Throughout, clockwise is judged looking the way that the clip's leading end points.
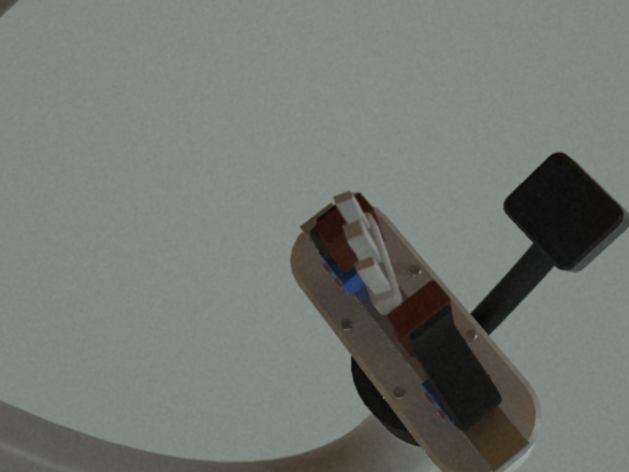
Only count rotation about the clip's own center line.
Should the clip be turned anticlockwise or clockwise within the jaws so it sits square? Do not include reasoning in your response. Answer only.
clockwise
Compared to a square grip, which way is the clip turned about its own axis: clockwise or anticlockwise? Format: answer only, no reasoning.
anticlockwise
